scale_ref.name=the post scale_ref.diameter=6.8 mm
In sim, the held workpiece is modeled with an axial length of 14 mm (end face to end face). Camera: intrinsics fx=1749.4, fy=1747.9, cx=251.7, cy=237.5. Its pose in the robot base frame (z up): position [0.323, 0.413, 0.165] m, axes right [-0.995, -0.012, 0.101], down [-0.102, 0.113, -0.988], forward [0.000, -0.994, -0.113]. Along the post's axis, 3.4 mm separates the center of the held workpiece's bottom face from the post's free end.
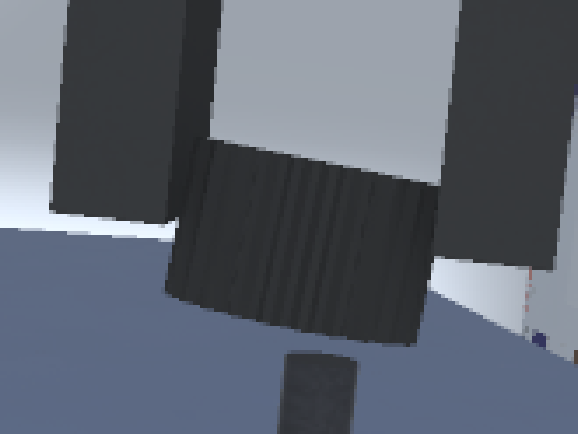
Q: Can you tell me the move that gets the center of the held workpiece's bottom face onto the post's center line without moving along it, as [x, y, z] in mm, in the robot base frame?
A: [-3.3, 1.3, 0.0]

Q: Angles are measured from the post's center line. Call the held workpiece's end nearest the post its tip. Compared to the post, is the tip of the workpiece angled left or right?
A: Left.

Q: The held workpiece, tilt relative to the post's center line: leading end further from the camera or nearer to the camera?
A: nearer

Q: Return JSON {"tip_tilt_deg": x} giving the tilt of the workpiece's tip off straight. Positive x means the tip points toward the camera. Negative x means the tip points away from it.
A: {"tip_tilt_deg": 4}

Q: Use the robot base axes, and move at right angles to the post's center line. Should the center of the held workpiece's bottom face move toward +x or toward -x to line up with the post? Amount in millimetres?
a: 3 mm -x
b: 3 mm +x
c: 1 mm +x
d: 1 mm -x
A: a

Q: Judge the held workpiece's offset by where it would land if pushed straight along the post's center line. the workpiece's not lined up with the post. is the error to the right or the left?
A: to the left

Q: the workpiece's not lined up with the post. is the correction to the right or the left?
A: to the right

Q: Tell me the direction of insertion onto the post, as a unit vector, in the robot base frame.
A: [0.00, 0.00, -1.00]

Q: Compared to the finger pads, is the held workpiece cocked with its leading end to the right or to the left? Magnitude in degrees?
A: left, 5°

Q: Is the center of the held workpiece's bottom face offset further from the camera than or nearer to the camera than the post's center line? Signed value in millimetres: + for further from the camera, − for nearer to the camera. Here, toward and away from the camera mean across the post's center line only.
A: 1

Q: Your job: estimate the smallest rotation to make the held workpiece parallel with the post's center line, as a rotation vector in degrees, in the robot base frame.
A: [-3, 6, 0]

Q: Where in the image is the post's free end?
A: (321, 359)

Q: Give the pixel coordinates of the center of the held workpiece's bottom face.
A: (289, 316)

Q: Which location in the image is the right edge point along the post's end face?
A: (359, 363)

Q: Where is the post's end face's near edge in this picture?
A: (321, 365)

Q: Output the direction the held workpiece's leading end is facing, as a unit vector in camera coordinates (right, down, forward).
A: [-0.20, 0.98, 0.05]

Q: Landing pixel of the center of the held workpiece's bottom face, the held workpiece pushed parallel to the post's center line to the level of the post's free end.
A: (285, 352)

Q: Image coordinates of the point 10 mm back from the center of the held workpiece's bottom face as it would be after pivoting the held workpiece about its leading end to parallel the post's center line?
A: (301, 207)
